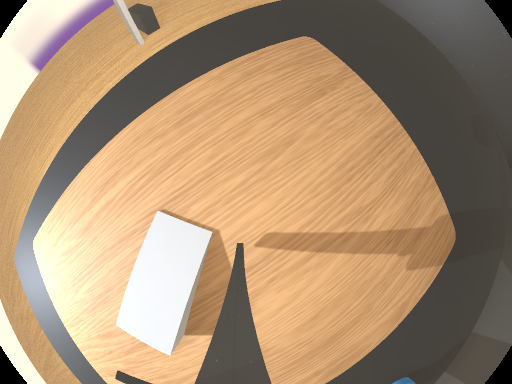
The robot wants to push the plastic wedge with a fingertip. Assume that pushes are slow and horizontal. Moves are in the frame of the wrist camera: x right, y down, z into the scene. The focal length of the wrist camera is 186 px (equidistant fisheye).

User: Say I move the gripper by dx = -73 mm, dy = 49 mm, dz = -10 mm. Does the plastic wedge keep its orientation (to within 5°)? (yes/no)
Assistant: no
